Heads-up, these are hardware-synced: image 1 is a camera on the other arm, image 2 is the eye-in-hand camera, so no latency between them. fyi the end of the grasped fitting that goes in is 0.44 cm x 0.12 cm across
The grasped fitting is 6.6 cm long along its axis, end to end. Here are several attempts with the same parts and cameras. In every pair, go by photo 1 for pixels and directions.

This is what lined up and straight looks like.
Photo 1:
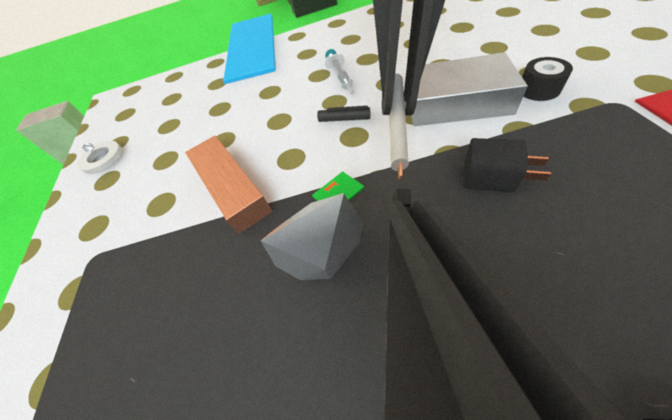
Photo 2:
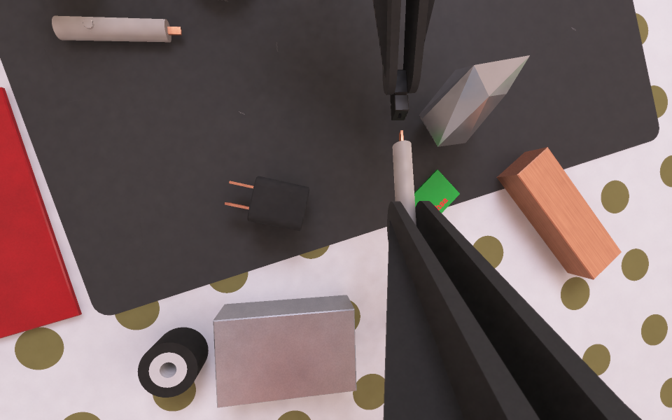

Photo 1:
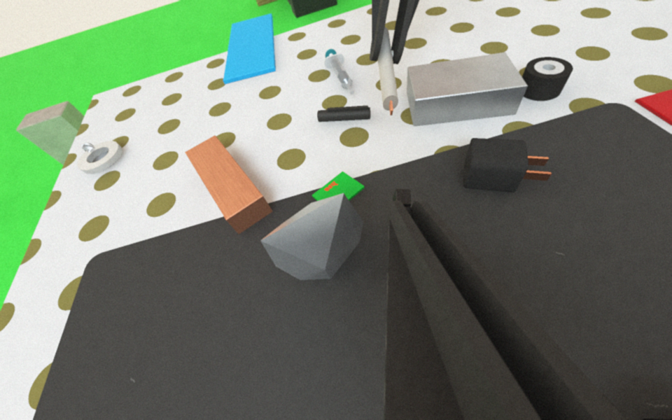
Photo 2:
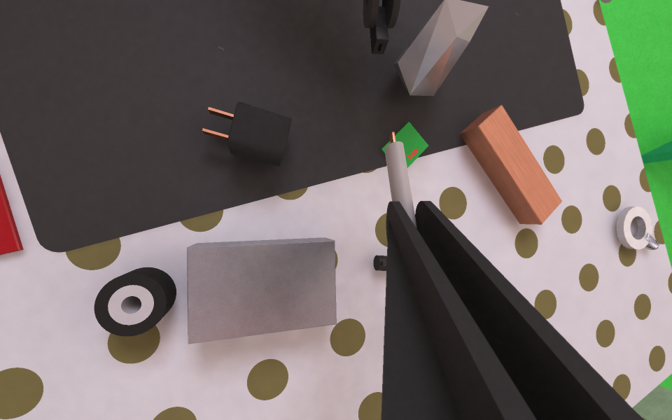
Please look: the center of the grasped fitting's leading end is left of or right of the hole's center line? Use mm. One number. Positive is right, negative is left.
-2.9

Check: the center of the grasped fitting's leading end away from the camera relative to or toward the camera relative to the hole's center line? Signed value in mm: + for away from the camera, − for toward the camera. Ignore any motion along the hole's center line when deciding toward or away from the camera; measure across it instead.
+0.9

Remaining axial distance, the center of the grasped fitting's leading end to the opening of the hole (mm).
52.1 mm

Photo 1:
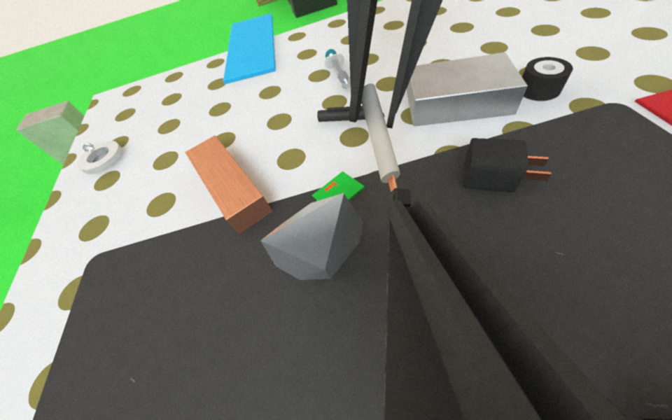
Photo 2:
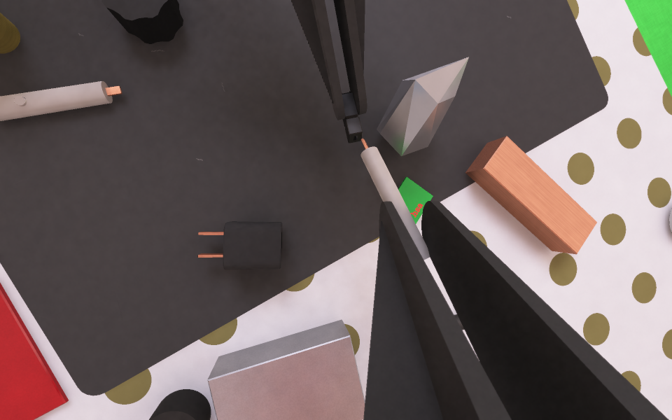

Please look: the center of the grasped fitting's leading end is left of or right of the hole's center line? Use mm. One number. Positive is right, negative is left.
-3.5

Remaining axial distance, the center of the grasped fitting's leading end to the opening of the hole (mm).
1.7 mm
